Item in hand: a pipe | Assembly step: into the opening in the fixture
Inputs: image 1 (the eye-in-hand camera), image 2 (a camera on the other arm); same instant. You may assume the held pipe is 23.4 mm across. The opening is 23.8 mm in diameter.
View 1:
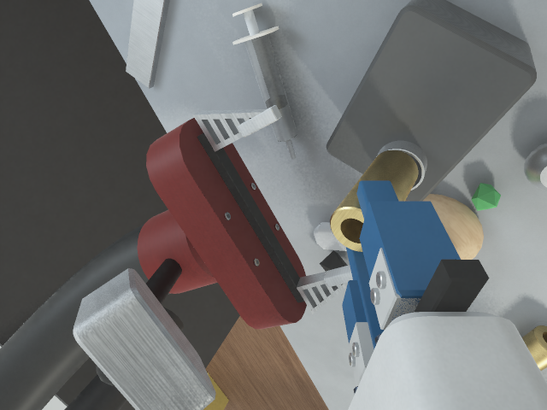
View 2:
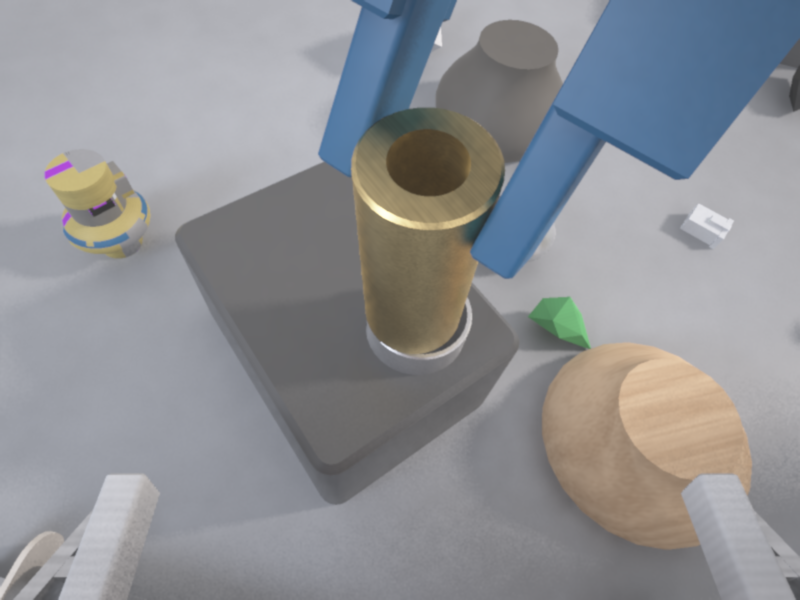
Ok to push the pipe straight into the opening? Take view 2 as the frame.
No. Tilt the pipe's rear end 2 degrees right and 6 degrees farther from the camera, pivoting on its tip. Move the pipe 2 mm right and 1 mm farther from the camera. Then slide it straight in.
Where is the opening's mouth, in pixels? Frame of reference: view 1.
(397, 171)
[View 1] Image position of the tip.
(394, 170)
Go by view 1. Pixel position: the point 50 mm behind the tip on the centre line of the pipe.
(358, 225)
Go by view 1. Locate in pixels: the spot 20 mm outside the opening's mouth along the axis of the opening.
(389, 192)
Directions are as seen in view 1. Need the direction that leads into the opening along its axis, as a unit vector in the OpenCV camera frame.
[0.44, -0.56, 0.70]
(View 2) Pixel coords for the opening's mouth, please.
(419, 310)
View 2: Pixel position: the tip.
(413, 308)
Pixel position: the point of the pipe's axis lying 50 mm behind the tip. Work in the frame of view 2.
(426, 179)
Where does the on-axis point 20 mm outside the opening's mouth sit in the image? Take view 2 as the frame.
(430, 265)
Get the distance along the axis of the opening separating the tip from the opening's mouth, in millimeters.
1 mm
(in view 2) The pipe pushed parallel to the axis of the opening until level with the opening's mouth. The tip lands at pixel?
(412, 311)
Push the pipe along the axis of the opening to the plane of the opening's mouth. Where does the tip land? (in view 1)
(395, 169)
